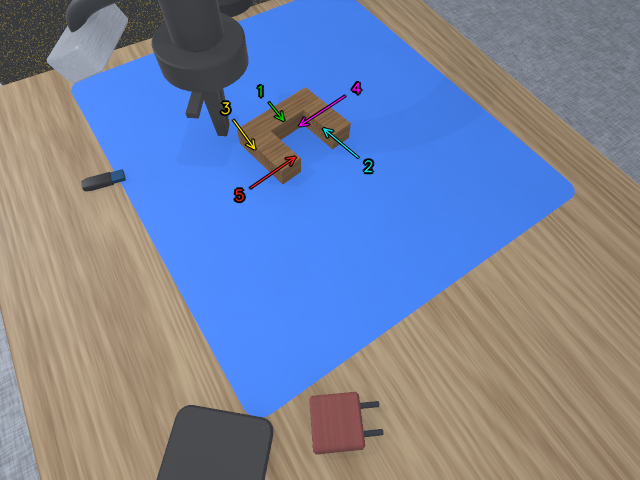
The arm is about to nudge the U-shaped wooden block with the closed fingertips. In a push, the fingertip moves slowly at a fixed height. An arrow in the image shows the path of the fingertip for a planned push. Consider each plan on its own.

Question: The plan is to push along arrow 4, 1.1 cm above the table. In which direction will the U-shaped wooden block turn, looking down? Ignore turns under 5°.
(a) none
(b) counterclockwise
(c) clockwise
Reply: a

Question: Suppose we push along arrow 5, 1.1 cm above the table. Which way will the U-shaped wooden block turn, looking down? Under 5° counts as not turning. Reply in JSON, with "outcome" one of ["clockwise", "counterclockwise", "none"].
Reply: {"outcome": "counterclockwise"}

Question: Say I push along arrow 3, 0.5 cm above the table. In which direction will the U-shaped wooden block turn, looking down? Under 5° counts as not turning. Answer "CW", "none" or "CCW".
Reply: CCW

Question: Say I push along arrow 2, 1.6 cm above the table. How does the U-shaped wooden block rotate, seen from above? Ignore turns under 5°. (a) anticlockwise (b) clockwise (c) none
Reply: a
